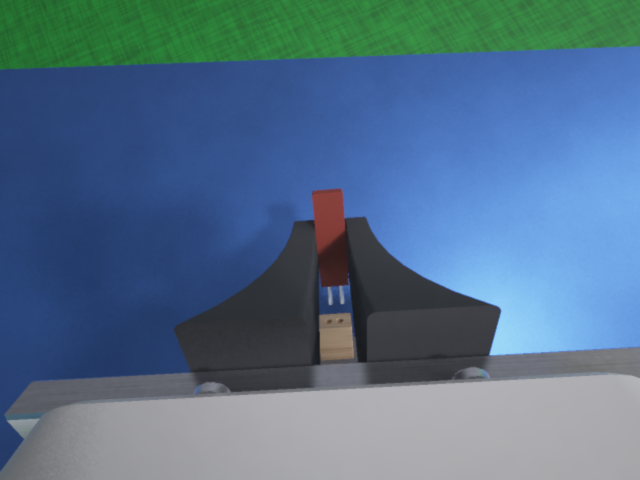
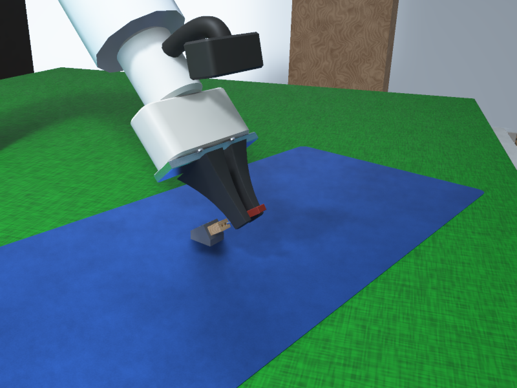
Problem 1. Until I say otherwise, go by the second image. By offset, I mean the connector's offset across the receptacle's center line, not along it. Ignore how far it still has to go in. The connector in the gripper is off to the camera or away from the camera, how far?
To the camera, 1 mm.
